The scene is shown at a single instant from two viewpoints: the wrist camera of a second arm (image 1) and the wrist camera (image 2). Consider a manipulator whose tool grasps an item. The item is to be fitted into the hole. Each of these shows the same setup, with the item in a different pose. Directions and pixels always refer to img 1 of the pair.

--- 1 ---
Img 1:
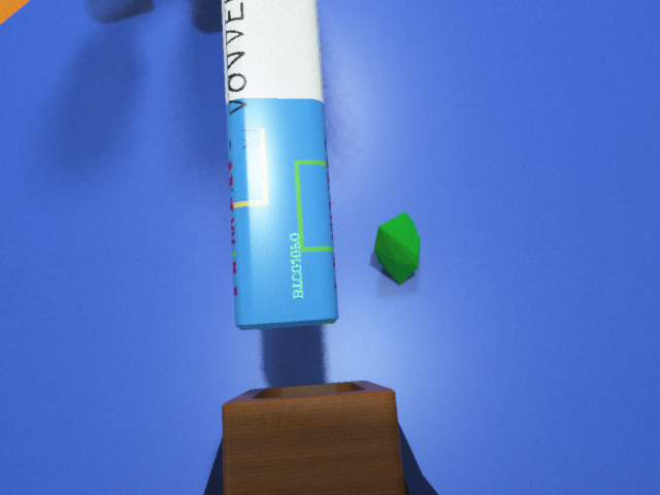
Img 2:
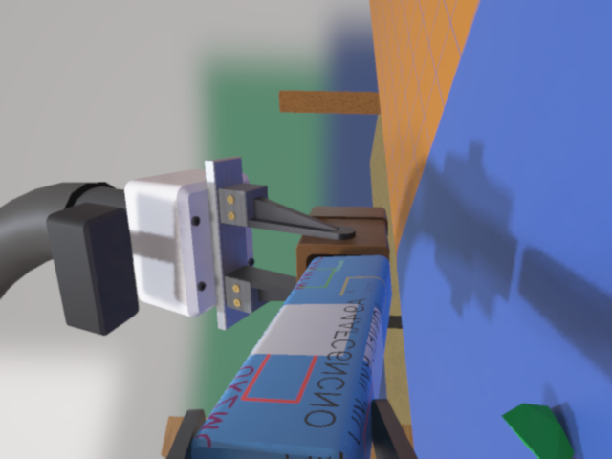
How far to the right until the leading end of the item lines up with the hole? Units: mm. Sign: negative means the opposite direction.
4.3
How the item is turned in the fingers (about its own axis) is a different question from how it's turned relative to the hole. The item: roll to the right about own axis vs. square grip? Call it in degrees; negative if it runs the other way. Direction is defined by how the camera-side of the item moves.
6
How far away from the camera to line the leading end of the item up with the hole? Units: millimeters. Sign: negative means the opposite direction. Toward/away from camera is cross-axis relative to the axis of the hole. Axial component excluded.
-4.3
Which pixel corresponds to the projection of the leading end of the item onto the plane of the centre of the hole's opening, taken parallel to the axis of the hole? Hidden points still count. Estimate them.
(287, 389)
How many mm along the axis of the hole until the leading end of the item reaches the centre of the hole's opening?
13.3 mm

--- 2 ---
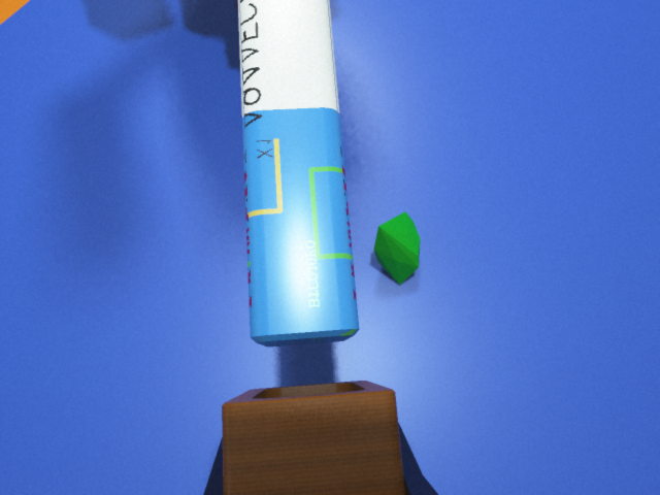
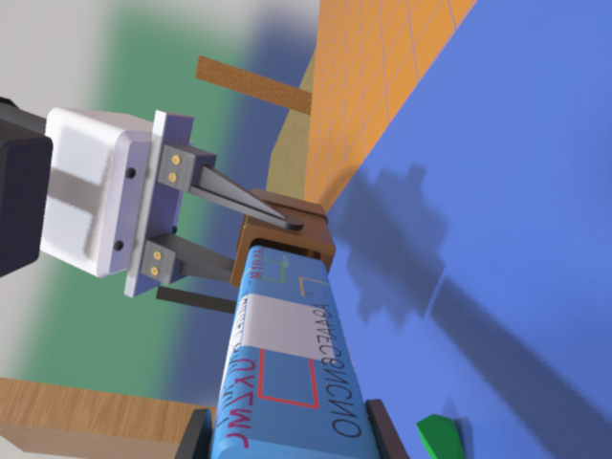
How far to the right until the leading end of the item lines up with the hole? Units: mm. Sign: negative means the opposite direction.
0.1
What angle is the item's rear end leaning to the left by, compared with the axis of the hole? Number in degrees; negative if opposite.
0
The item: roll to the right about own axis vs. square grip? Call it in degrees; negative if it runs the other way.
-17
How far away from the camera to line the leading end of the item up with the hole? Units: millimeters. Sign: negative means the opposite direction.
0.0
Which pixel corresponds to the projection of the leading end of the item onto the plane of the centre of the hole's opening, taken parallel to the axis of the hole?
(308, 389)
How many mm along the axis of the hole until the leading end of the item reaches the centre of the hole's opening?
9.2 mm
